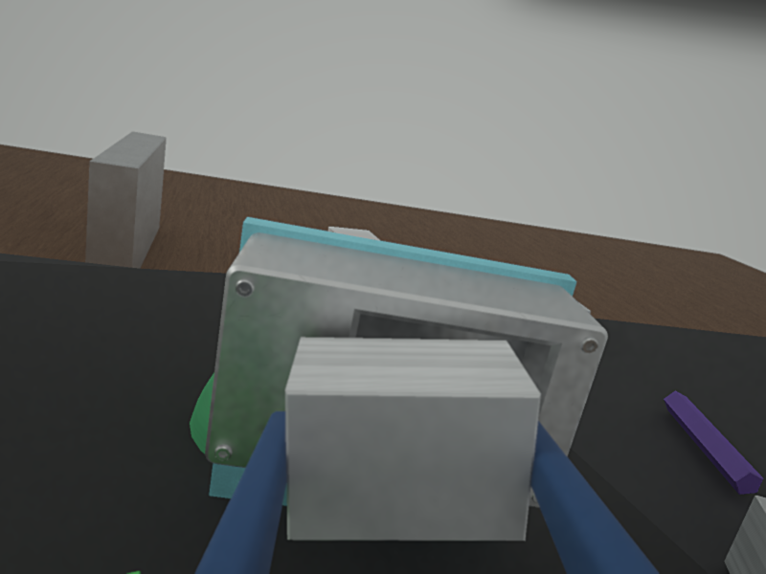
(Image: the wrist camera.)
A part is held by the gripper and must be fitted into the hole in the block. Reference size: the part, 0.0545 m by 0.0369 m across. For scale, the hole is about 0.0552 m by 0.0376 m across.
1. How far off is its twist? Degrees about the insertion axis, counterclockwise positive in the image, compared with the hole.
+9.3
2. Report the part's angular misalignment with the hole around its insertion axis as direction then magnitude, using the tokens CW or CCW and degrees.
CCW 9.3
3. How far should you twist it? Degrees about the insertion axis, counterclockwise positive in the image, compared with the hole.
-9.3
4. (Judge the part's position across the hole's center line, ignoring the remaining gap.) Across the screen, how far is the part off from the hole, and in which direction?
12 mm to the left
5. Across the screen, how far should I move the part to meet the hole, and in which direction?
12 mm to the right
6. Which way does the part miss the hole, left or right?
left
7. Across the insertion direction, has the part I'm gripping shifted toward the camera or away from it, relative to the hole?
It has shifted toward the camera.
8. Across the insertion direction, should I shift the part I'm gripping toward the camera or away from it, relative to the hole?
I should shift it away from the camera.
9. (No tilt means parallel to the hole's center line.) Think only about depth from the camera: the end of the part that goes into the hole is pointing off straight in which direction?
Away from the camera
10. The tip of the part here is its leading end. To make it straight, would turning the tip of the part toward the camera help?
Yes
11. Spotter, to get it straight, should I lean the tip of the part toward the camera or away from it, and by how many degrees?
Toward the camera, 3.6°
